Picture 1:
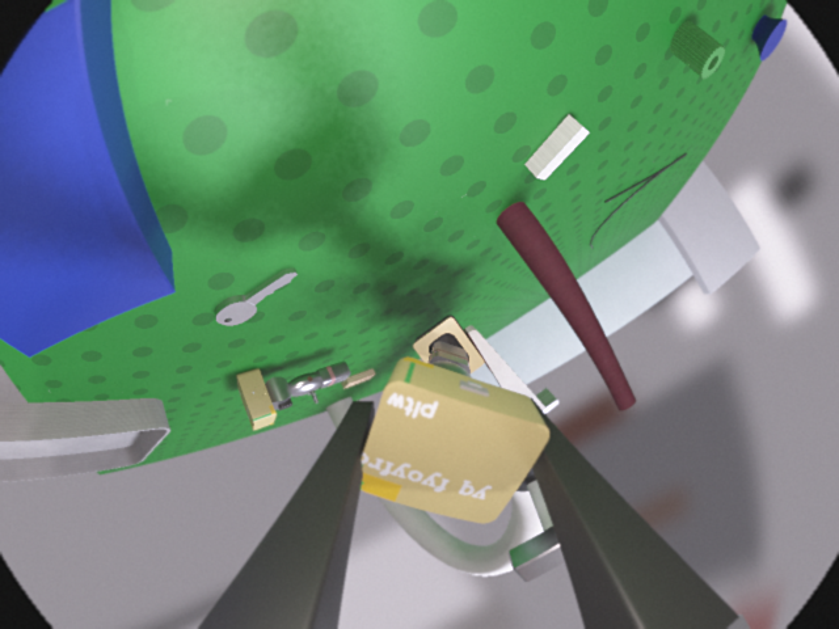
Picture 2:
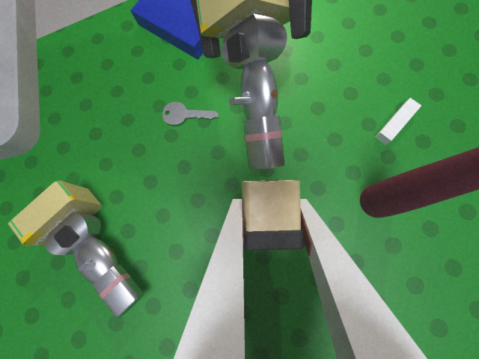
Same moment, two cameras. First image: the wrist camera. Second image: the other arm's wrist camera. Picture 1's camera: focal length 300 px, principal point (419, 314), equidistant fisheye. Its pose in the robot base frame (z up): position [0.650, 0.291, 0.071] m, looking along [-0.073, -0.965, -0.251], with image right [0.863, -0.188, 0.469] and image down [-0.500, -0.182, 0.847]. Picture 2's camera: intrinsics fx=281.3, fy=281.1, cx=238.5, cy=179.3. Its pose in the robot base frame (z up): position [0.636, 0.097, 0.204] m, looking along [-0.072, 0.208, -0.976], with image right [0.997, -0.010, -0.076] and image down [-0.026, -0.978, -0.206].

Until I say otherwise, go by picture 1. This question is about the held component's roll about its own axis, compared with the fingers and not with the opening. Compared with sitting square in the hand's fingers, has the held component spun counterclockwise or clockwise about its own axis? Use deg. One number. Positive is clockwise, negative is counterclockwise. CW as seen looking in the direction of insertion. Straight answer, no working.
19
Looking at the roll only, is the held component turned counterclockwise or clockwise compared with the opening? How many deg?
counterclockwise, 34°
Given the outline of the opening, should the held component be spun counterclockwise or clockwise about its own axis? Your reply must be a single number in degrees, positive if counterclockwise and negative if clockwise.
-34
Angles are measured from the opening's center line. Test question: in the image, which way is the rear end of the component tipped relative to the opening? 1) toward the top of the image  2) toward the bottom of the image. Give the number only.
2
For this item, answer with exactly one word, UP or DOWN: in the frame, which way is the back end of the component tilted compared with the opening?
DOWN
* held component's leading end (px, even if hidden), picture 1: (447, 356)
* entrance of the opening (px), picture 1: (449, 354)
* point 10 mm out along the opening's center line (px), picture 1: (449, 356)
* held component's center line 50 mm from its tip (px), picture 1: (448, 398)
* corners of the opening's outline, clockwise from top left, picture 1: (426, 347), (449, 331), (471, 360), (448, 377)
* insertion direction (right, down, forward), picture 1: [0.08, 0.00, 1.00]
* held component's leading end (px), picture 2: (266, 167)
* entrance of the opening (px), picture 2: (268, 180)
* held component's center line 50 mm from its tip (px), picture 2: (255, 70)
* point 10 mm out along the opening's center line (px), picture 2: (267, 162)
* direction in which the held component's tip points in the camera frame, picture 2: [0.13, 0.98, 0.14]
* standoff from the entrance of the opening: 7.5 mm
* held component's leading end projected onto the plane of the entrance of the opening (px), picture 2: (266, 180)
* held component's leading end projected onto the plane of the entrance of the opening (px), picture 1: (447, 354)
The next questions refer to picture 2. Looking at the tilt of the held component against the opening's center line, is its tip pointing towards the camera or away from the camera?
away
